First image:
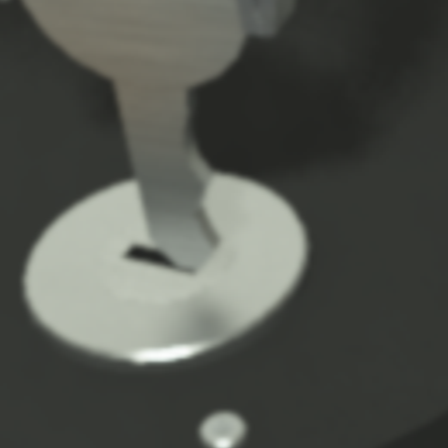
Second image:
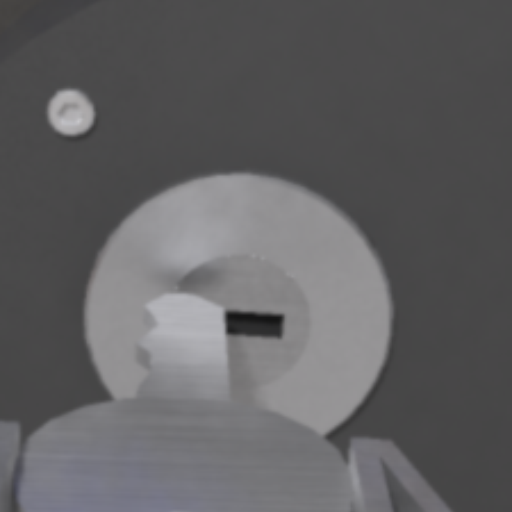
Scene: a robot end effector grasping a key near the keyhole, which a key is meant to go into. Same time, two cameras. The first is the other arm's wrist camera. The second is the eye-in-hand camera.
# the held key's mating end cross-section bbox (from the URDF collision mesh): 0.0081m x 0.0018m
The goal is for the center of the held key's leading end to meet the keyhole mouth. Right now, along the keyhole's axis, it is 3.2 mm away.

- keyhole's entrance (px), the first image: (163, 259)
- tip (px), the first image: (193, 264)
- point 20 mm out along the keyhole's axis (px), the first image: (129, 104)
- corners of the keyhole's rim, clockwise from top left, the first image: (133, 243), (206, 259), (194, 275), (121, 258)
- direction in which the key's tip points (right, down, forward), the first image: [0.22, 0.80, 0.55]
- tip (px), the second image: (179, 302)
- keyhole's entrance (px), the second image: (237, 323)
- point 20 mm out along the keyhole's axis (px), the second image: (241, 411)
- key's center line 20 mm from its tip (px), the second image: (180, 398)
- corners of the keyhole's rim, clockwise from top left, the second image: (193, 307), (284, 314), (282, 338), (191, 332)
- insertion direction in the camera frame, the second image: [0.07, -0.30, 0.95]
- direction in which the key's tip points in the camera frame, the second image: [0.04, -0.34, 0.94]
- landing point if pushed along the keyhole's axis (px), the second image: (179, 290)
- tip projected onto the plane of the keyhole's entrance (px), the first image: (198, 288)
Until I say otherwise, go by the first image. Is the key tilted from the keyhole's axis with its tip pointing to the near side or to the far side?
near side
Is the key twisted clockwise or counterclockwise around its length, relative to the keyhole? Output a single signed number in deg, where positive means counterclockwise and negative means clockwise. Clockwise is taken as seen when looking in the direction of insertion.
2
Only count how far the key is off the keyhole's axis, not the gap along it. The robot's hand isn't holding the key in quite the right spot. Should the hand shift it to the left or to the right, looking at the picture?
It should shift it to the left.
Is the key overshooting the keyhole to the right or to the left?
right
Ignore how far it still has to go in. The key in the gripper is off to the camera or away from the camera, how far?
To the camera, 5.8 mm.
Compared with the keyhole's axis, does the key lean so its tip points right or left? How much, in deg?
0°
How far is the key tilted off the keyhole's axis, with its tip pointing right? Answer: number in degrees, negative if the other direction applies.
0
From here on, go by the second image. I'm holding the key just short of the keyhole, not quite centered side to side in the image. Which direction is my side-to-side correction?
Rightward.
